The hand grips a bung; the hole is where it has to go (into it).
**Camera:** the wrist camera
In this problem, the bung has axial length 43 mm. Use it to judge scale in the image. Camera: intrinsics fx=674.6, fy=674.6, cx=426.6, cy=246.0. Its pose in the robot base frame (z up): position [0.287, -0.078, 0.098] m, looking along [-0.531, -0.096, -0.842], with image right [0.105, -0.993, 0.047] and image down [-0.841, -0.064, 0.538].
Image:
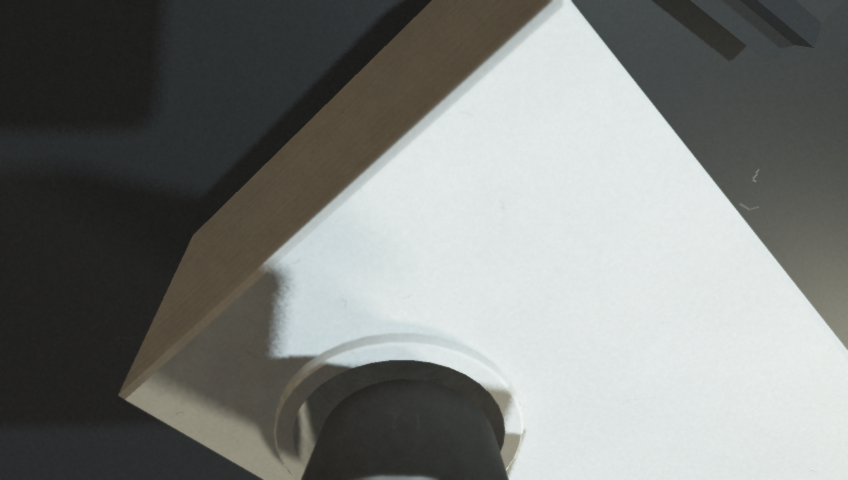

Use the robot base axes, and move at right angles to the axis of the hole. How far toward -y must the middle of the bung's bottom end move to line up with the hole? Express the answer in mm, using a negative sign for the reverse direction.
-1.2
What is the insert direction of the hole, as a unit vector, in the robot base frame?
[0.00, 0.00, -1.00]
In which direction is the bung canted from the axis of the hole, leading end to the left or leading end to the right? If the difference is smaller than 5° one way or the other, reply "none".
none
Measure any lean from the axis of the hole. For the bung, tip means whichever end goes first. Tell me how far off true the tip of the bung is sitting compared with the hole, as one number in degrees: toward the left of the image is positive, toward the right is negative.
-3°
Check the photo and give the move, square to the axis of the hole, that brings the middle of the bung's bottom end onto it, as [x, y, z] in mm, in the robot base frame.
[0.5, 1.2, 0.0]
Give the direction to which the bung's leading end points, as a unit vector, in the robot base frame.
[-0.10, -0.06, -0.99]
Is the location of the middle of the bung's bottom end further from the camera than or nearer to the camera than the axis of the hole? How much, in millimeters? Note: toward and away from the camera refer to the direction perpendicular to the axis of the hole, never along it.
Further, 0.6 mm
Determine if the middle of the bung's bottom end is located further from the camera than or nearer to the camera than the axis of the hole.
Further
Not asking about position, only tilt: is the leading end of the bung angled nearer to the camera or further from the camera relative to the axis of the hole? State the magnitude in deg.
Further, 6°
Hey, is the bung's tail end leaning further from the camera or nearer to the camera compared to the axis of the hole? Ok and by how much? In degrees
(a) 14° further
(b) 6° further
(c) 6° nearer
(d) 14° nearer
c
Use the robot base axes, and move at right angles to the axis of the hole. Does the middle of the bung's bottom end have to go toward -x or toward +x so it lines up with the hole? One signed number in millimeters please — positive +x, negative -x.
+0.5
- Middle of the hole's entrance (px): (399, 439)
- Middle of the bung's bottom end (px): (407, 450)
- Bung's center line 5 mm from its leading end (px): (406, 474)
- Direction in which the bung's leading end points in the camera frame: [0.01, -0.44, 0.90]
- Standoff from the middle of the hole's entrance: 1.8 mm
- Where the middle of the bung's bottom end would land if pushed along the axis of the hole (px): (407, 441)
